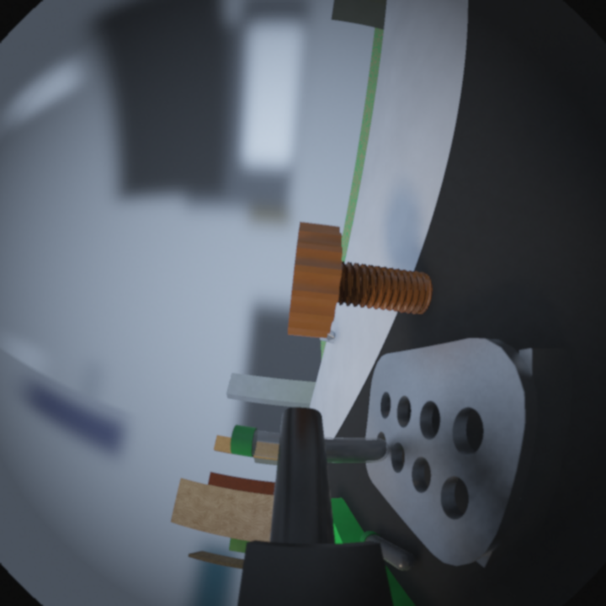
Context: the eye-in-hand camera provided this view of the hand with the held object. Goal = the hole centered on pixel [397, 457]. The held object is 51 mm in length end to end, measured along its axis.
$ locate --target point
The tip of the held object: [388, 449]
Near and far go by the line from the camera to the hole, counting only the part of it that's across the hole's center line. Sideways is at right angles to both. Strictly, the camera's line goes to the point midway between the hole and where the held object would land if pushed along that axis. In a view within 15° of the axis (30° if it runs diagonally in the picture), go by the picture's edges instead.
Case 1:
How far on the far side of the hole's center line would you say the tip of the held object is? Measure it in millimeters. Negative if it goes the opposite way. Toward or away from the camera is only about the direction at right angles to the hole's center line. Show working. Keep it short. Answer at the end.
Tip at [388, 449], hole at [397, 457]
Gap along the axis ≈ 0.2 mm
Pushed straight in, it lands at [388, 449]
Its miss has a component of 8.9 px away from the camera
Scale that way ≈ 1.27 px/mm
Offset = 8.9 / 1.27 = 7.0 mm
Answer: 7.0
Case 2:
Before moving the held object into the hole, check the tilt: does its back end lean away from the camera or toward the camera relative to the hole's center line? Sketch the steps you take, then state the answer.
If it were straight, the held object would be seen about 67° from end-on
It's seen about 69° from end-on
Its back end leans 69 - 67 = 2° away from the camera, so its tip points toward the camera
Answer: away
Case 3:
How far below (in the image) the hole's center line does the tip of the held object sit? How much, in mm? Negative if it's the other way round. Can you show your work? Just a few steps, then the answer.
Tip at [388, 449], hole at [397, 457]
Gap along the axis ≈ 0.2 mm
Pushed straight in, it lands at [388, 449]
Its miss has a component of 8.6 px up in the image
Scale that way ≈ 2.93 px/mm
Offset = 8.6 / 2.93 = 2.9 mm
Answer: -2.9
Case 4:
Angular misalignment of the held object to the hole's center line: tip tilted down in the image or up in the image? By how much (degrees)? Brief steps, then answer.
Tip at [388, 449]
50 mm back along its center line: [237, 439]
If it were straight, that would be at [235, 441]
The difference has a component of 2.4 px up in the image
At about 2.95 px/mm, that's 2.4 / 2.95 = 0.8 mm
Its back end leans asin(0.8 / 50) = 1° that way, so its tip points down in the image
Answer: down, 1 degree
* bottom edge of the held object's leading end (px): [388, 455]
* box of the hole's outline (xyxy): [391, 442, 404, 473]
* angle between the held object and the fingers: 93 degrees
